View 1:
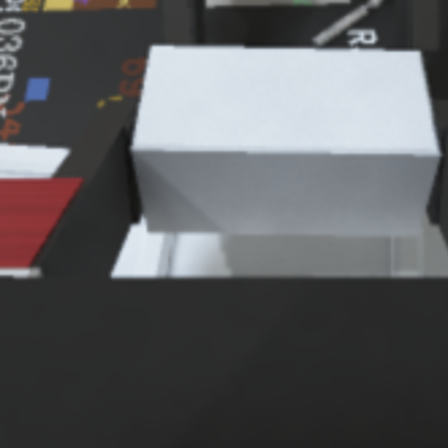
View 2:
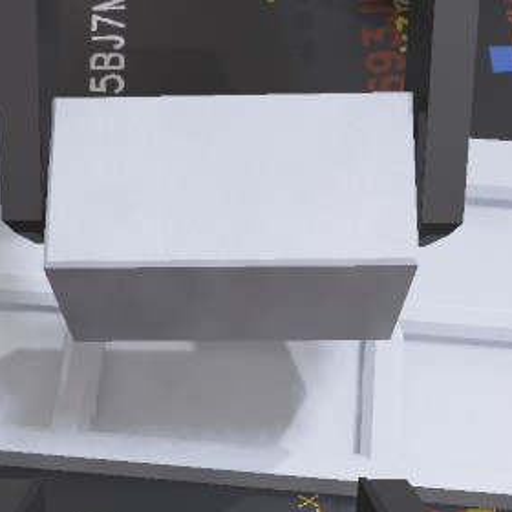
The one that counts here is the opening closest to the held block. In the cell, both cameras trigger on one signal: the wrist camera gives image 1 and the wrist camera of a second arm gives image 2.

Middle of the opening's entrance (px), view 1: (282, 236)
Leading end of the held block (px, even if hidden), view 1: (283, 183)
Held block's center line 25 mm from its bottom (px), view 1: (286, 101)
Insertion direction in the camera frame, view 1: [0.00, 0.56, 0.83]
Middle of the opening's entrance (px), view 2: (230, 374)
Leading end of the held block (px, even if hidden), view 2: (231, 267)
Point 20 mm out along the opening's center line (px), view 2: (231, 320)
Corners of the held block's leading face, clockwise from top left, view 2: (85, 200), (380, 197), (385, 338), (78, 339)
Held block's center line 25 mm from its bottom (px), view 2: (229, 183)
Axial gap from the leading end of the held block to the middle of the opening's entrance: 31.7 mm
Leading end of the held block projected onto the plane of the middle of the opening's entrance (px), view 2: (229, 362)
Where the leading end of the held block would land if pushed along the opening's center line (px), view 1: (282, 247)
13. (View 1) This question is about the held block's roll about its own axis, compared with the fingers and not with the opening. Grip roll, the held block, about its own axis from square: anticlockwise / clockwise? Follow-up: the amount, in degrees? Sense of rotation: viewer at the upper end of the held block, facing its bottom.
0°
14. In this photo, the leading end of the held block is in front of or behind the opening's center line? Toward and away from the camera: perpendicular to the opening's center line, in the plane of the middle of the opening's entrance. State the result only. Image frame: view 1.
In front
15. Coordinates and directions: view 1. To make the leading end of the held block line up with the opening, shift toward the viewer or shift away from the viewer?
Away
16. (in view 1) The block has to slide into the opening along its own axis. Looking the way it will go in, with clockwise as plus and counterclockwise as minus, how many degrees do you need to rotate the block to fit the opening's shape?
+5°
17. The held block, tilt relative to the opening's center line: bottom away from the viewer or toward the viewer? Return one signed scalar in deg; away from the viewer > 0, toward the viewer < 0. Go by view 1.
-8
